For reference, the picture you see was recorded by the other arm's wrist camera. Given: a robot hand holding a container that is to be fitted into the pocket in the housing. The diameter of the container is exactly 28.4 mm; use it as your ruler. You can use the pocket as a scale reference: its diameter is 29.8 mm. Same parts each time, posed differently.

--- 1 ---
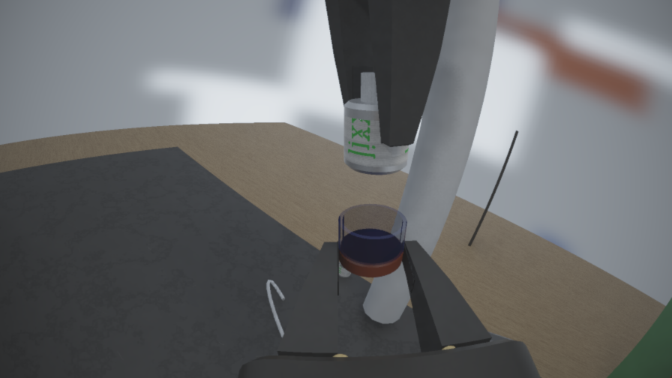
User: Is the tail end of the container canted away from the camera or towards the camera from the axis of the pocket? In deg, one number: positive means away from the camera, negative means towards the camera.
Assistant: 0
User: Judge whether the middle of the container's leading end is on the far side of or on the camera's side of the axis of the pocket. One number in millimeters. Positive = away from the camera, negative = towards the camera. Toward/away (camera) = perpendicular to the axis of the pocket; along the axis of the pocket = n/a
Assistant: 0.0
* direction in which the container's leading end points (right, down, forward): [0.01, 0.91, 0.41]

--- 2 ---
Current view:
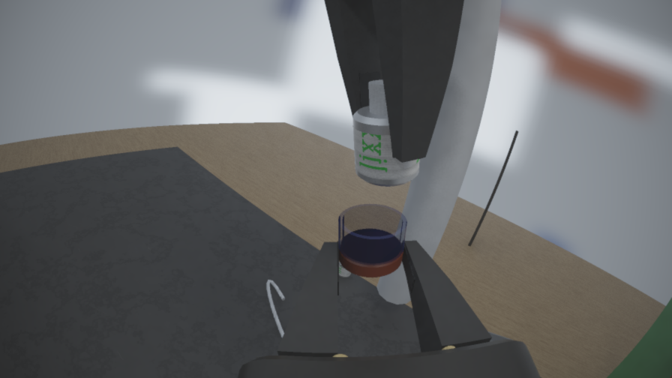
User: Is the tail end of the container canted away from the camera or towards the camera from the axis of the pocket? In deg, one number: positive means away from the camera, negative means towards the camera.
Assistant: -5
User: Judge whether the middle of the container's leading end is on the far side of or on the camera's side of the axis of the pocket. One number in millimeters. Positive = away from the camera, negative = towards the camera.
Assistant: -1.3
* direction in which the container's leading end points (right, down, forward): [0.07, 0.87, 0.49]

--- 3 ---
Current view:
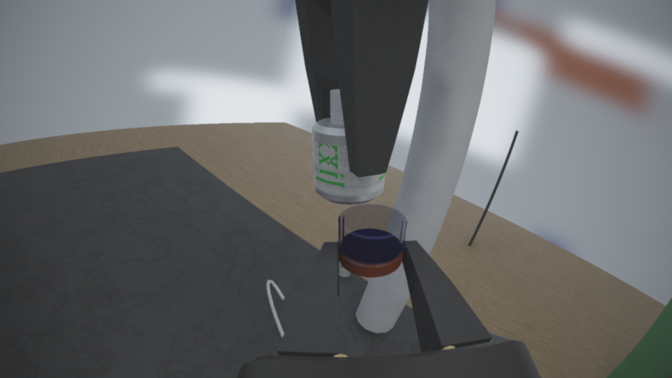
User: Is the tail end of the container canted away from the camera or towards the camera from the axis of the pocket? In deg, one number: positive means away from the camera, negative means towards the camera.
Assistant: 0
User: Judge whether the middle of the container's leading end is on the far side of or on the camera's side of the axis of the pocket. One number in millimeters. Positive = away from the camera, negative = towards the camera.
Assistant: -14.9
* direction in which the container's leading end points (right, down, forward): [0.01, 0.91, 0.41]

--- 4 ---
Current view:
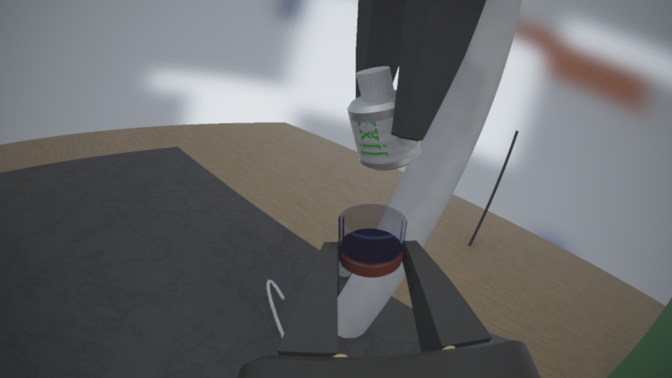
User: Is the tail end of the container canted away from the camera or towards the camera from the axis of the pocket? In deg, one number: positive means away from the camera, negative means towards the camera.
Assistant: -8
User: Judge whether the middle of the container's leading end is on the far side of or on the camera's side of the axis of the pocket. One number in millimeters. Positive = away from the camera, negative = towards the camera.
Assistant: 4.0
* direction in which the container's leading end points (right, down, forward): [0.25, 0.84, 0.48]

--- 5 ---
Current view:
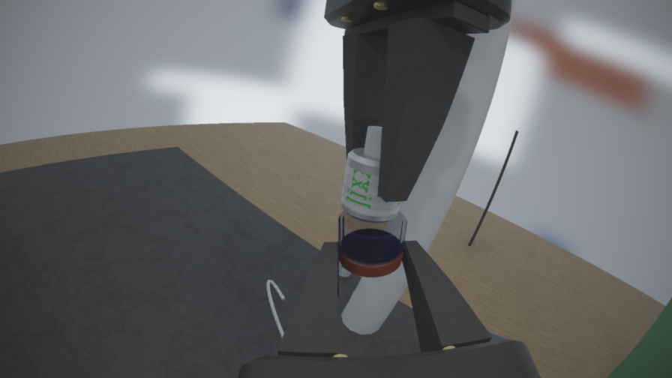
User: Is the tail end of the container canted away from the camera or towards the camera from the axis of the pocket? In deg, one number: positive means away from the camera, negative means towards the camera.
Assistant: 4
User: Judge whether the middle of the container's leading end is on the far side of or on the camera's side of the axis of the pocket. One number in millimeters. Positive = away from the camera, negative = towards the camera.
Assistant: 1.8
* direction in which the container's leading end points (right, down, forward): [-0.13, 0.93, 0.36]

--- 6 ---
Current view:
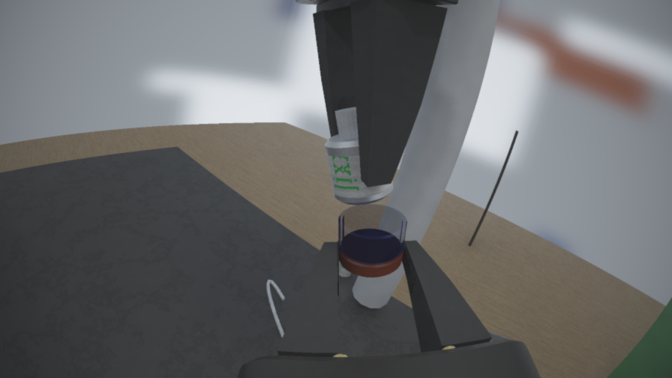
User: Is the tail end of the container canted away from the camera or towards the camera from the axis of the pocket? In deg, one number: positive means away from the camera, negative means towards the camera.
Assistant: 3
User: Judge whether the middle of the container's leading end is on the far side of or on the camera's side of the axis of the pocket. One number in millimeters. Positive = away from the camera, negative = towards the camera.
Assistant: 2.1
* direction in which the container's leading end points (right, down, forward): [0.17, 0.92, 0.34]

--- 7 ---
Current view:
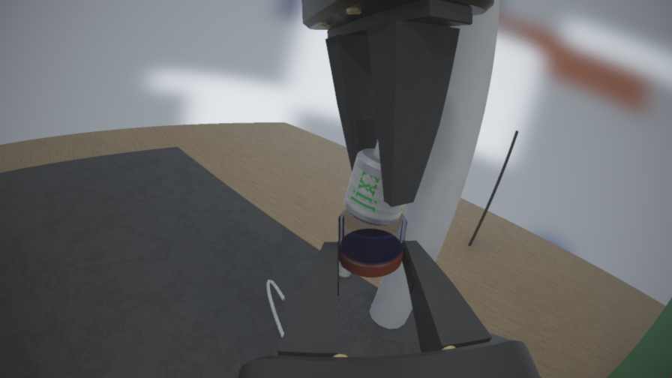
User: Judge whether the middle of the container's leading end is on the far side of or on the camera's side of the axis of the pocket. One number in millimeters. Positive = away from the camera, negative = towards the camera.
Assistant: 2.1
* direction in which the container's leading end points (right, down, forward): [-0.23, 0.88, 0.41]

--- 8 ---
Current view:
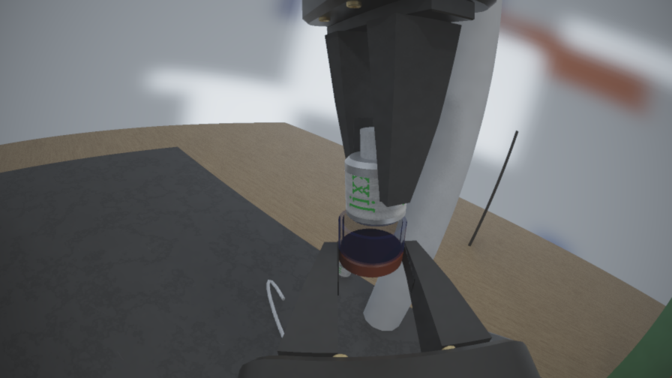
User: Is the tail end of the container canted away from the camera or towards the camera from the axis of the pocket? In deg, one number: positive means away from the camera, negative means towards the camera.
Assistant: 4
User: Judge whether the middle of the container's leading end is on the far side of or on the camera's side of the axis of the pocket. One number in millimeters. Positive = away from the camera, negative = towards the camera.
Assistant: -2.2
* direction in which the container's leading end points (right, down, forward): [0.04, 0.94, 0.34]
